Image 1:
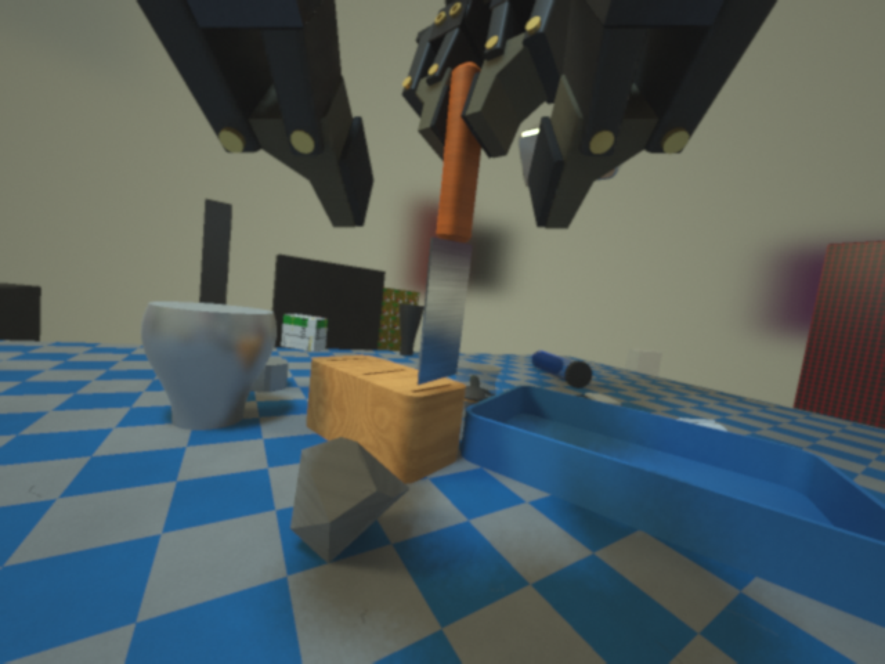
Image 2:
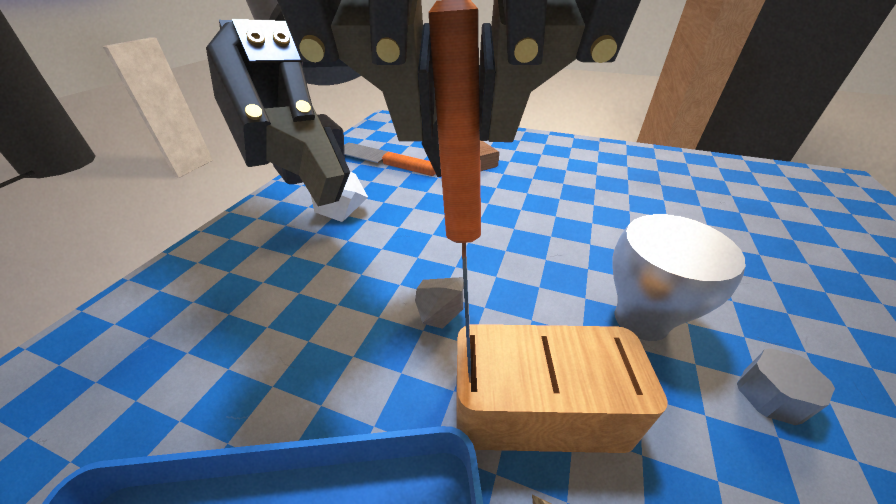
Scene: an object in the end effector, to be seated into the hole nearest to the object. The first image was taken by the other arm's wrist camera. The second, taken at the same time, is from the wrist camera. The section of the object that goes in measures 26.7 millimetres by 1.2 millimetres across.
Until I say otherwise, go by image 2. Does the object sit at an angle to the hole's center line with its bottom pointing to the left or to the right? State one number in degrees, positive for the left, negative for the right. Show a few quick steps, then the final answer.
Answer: Bottom at (469, 355)
50 mm back along its center line: (464, 261)
If it were straight, that would be at (474, 270)
The difference has a component of 10.6 px to the left
At about 2.93 px/mm, that's 10.6 / 2.93 = 3.6 mm
Its top leans asin(3.6 / 50) = 4° that way, so its bottom points to the right
Answer: -4

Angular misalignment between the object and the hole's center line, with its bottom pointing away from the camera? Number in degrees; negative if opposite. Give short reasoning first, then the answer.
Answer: If it were straight, the object would be seen about 34° from end-on
It's seen about 39° from end-on
Its top leans 39 - 34 = 5° further from the camera, so its bottom points nearer to the camera
Answer: -5
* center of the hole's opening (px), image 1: (433, 387)
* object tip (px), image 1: (438, 379)
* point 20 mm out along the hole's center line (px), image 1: (438, 345)
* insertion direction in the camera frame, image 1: [-0.12, 0.99, 0.08]
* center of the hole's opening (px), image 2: (473, 361)
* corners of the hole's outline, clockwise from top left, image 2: (469, 334), (474, 335), (477, 392), (471, 391)
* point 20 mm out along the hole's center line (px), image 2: (475, 333)
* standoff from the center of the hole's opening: 4.5 mm
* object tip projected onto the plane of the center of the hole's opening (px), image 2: (468, 361)
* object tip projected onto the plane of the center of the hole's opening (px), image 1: (436, 388)

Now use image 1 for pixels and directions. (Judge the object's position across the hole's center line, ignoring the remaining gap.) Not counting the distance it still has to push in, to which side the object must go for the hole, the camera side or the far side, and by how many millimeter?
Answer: To the far side, 1.0 mm.

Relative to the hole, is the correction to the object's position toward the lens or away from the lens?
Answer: Away from the lens

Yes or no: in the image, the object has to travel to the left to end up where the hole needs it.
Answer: Yes

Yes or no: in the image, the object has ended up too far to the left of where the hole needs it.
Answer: No
